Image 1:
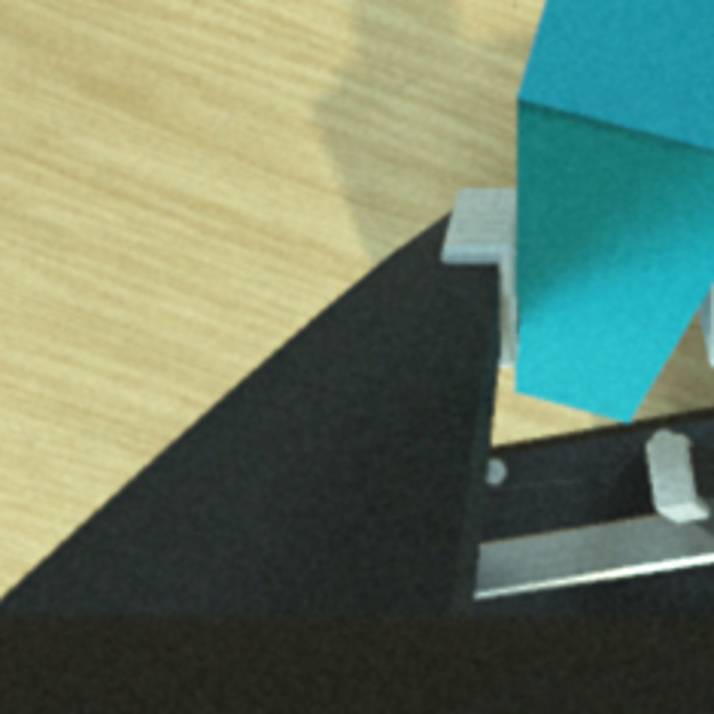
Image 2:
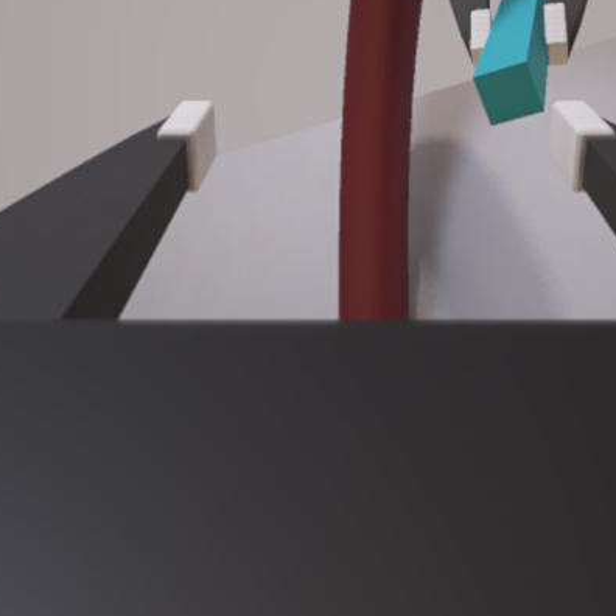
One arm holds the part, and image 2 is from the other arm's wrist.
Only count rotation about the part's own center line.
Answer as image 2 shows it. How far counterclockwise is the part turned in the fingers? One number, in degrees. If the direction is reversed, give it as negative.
15

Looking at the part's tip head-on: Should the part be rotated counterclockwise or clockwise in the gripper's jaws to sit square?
clockwise
